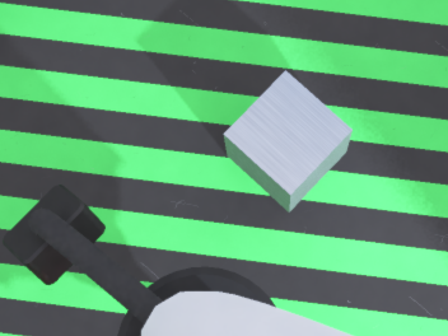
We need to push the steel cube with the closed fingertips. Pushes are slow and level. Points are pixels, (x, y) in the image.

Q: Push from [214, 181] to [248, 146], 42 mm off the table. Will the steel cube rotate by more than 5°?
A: Yes.
